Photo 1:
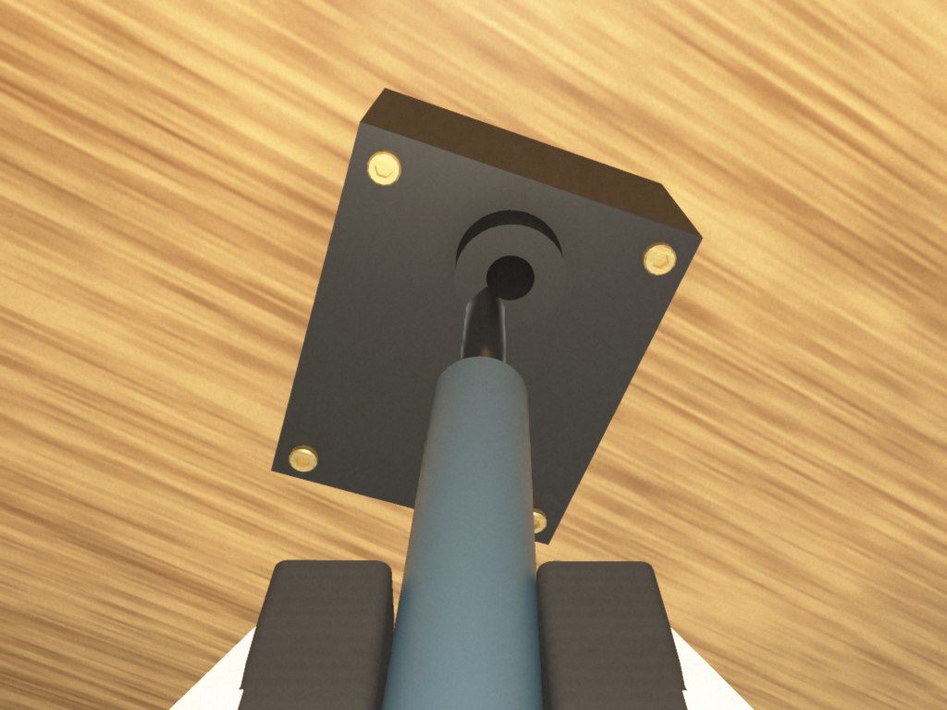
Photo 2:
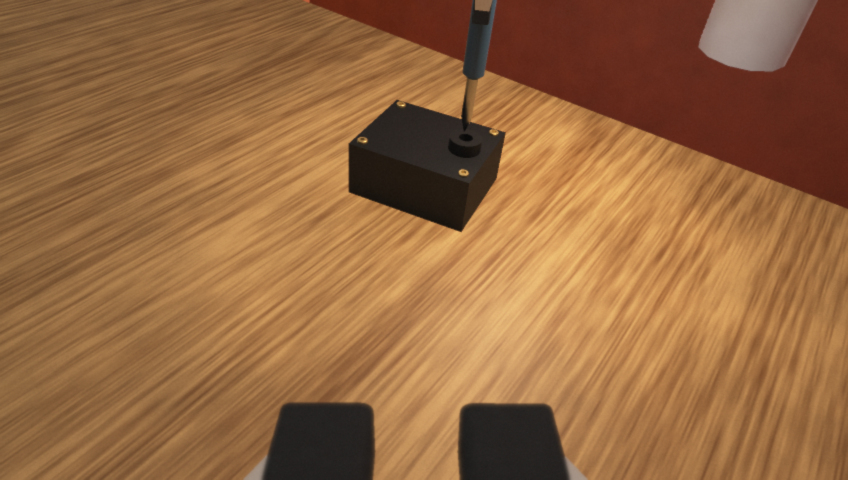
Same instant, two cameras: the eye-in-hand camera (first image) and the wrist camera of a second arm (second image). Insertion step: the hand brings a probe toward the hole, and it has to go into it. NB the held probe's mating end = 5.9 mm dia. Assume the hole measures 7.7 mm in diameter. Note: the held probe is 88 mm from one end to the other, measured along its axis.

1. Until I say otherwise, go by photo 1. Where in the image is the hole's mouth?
(510, 278)
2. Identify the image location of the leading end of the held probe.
(486, 289)
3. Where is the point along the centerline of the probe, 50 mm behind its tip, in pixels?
(475, 484)
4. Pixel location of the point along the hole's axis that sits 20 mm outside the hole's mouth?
(514, 334)
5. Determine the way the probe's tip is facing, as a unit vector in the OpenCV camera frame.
[0.04, -0.47, 0.88]
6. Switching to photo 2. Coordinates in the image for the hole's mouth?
(465, 137)
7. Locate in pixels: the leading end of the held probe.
(464, 131)
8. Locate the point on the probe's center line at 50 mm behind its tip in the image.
(478, 41)
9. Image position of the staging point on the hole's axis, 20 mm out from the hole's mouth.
(470, 104)
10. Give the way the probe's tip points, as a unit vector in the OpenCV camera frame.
[-0.09, 0.77, 0.64]
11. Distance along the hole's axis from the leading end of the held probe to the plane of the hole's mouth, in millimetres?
1.6 mm
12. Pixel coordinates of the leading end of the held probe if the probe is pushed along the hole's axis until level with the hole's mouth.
(464, 133)
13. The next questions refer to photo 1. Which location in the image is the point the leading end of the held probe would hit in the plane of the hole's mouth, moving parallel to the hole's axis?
(486, 285)
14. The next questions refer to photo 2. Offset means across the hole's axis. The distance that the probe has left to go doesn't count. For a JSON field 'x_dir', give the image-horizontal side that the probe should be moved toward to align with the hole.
right
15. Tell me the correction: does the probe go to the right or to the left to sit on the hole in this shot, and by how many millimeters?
To the right, 1.4 millimeters
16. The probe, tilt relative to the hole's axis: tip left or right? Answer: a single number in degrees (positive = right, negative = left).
0
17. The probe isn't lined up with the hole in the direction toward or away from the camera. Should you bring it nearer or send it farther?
Nearer
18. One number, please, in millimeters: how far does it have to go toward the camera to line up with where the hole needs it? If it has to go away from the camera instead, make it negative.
+3.7 mm
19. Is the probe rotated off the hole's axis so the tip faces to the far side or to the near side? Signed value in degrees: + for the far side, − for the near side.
-1
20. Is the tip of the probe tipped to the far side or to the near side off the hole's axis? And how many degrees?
Near side, 1°
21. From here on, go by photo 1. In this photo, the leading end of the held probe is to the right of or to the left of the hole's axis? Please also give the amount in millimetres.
Left, 3.8 mm
